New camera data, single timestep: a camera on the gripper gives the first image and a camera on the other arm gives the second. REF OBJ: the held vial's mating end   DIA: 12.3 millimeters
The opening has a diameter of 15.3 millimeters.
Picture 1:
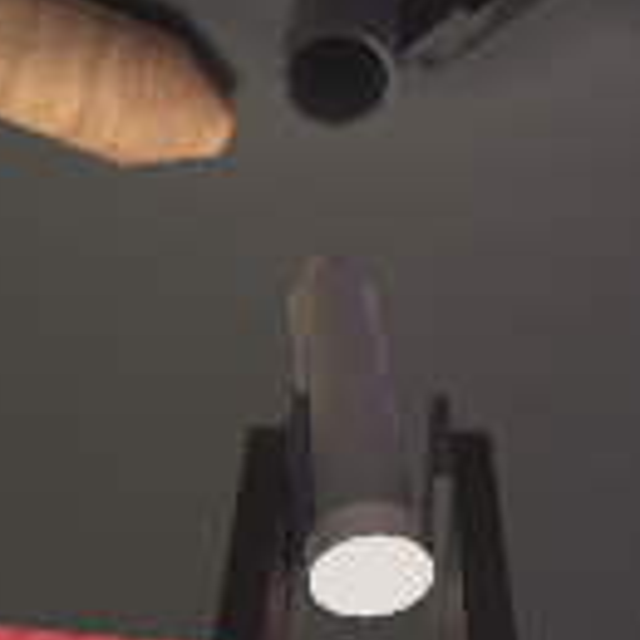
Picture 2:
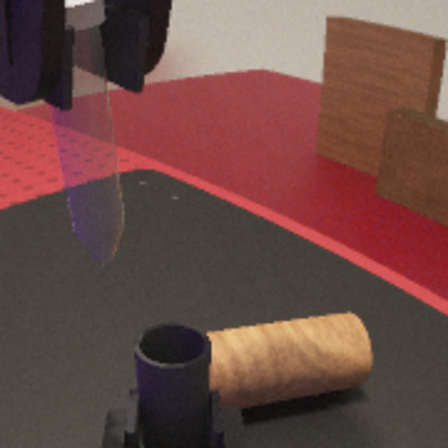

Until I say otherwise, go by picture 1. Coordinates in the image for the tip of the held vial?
[326, 256]
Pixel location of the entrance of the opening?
[337, 79]
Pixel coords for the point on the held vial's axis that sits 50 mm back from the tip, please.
[358, 484]
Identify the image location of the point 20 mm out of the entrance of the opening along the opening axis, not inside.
[330, 154]
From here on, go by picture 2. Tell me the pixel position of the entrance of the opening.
[172, 344]
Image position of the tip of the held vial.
[105, 262]
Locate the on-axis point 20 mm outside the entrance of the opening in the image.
[170, 267]
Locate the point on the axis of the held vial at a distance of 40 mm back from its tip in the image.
[81, 113]
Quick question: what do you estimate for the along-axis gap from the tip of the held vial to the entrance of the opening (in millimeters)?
11.3 mm
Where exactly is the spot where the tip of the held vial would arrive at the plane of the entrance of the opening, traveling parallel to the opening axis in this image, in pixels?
[108, 300]
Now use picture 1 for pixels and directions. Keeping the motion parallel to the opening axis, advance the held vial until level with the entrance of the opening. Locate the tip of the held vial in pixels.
[330, 212]
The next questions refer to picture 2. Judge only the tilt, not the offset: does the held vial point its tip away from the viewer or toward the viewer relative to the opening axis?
away
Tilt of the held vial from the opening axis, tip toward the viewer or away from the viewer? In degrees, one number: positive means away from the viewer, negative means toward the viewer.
9
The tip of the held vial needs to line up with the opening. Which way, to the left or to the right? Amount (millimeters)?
right, 14.7 mm
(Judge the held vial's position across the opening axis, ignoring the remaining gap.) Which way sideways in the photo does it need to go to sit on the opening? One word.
right
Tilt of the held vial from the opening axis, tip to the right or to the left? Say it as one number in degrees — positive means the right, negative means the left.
3
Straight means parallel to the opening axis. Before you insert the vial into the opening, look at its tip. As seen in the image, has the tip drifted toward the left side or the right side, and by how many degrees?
The right side, 3 degrees
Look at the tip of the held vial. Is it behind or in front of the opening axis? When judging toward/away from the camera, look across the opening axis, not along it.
behind
